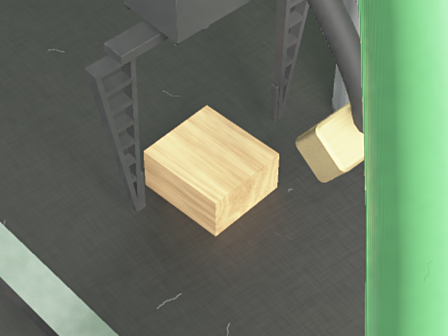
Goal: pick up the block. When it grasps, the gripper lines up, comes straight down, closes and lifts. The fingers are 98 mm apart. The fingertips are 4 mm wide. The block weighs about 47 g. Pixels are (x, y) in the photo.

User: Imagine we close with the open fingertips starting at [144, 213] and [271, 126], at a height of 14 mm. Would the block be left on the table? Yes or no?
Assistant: No
